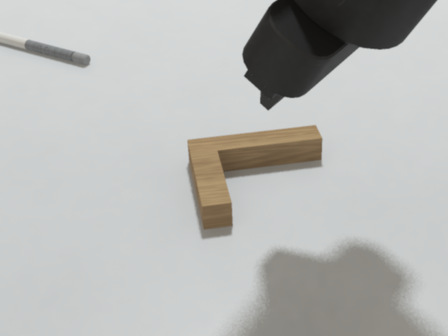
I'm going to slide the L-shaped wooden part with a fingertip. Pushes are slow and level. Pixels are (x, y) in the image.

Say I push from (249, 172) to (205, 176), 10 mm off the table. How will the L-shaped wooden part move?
It slides, and turns clockwise by about 15° (seen from above).
